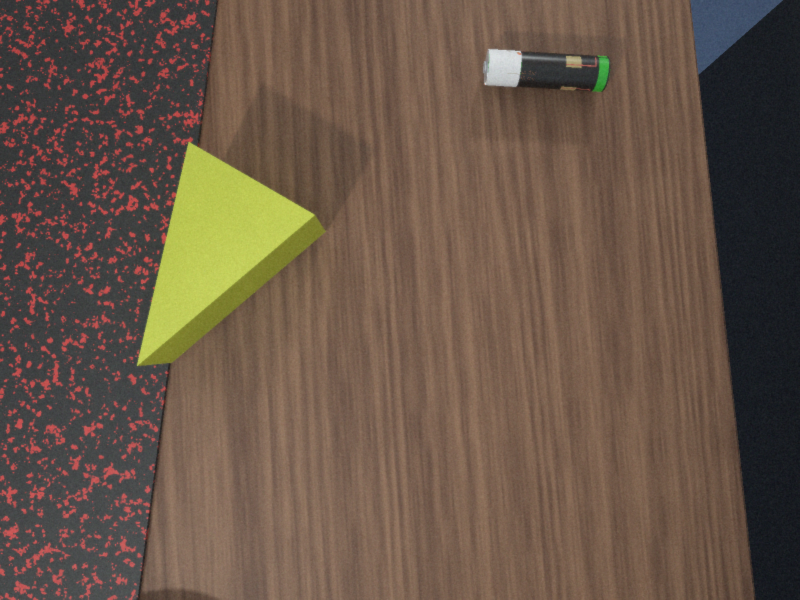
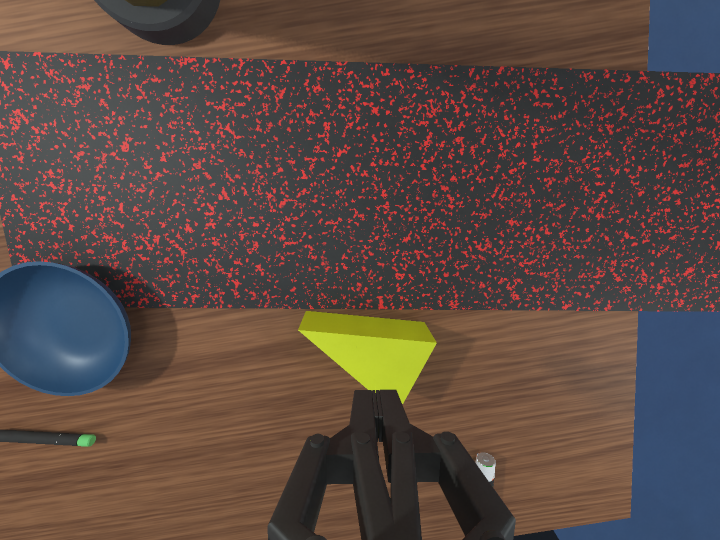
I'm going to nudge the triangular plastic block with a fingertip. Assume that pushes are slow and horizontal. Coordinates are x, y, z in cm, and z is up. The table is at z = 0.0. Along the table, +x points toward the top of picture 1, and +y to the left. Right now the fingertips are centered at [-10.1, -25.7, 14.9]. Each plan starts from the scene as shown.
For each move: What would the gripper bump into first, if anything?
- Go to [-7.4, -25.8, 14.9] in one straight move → Nothing
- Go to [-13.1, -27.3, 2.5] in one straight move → The triangular plastic block
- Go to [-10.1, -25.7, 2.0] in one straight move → Nothing
